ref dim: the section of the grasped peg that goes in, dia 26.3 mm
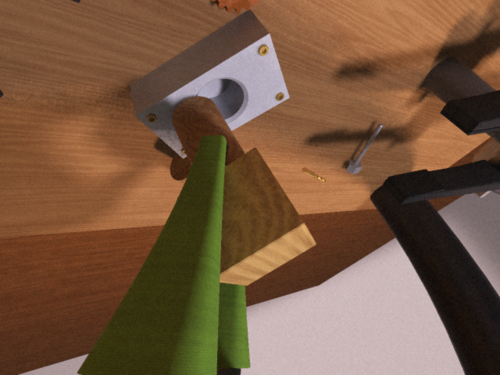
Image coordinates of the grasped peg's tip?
(195, 116)

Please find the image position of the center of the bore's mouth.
(221, 103)

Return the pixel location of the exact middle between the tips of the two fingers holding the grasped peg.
(226, 173)

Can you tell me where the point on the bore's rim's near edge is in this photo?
(214, 82)

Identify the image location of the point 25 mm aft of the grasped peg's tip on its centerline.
(211, 147)

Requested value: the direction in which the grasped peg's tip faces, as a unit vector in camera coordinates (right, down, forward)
[-0.43, -0.76, 0.48]

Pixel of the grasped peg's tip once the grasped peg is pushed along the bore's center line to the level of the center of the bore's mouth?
(194, 115)

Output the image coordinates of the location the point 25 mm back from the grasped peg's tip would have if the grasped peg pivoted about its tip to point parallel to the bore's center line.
(206, 148)

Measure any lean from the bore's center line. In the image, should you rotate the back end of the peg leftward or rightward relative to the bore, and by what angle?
Leftward, 5.3°

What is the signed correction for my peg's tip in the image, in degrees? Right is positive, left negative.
5.3°

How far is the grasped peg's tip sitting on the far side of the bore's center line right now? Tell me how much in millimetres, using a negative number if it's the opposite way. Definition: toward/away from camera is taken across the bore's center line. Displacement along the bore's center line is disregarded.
0.5

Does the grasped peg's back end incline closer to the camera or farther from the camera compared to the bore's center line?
Farther

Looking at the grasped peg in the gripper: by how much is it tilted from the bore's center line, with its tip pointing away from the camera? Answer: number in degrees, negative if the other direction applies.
-2.2
